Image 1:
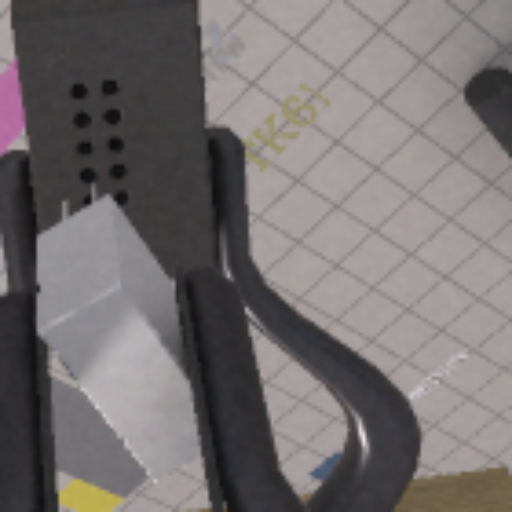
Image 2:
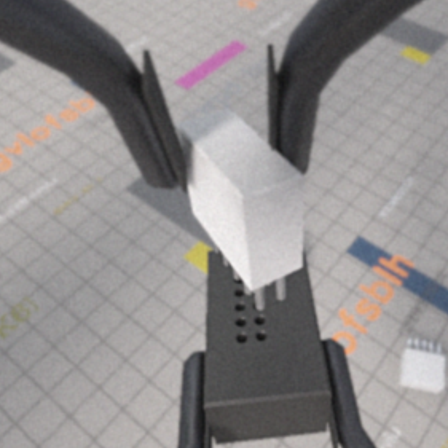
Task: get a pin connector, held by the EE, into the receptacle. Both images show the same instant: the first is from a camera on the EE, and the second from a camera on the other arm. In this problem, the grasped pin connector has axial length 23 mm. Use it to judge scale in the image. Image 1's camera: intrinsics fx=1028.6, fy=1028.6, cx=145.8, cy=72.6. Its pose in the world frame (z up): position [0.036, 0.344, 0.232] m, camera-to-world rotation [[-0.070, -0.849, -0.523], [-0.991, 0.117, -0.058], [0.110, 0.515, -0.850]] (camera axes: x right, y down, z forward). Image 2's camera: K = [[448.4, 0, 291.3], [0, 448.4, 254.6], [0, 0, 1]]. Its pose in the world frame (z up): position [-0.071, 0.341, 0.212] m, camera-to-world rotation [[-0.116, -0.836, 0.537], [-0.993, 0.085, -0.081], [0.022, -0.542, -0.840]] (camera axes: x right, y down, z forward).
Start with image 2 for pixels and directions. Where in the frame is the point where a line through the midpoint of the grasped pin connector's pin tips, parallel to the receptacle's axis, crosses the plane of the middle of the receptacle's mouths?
(254,326)
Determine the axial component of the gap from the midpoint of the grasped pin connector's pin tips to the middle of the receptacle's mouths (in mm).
15
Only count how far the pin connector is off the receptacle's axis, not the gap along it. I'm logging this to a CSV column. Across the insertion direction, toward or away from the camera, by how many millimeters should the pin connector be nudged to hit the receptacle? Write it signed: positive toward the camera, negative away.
-5
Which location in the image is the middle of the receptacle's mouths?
(249,306)
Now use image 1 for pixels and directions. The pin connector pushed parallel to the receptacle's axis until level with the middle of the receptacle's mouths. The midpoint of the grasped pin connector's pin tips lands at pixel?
(110,183)
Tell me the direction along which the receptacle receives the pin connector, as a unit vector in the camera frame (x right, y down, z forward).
[-0.10, -0.34, 0.93]
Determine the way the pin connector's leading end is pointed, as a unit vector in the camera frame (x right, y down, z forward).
[-0.10, -0.34, 0.93]
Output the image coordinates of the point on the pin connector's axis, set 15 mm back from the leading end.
(130,332)
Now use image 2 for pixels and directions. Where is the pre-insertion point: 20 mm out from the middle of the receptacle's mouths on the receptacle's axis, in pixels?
(240,228)
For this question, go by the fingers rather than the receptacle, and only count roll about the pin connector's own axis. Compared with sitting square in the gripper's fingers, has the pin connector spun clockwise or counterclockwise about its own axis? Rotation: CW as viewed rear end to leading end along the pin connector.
counterclockwise
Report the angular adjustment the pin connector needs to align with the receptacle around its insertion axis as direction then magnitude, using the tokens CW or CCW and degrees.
CW 26
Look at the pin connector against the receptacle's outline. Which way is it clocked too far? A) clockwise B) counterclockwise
B
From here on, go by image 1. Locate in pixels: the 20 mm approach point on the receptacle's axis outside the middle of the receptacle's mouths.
(112,231)
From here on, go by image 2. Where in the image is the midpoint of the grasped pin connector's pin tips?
(248,272)
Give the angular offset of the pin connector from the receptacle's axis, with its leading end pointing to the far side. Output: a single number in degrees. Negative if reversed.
0
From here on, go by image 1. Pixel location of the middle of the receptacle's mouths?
(100,146)
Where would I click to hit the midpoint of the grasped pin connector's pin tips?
(119,247)
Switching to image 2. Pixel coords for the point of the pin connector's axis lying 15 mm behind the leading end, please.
(240,198)
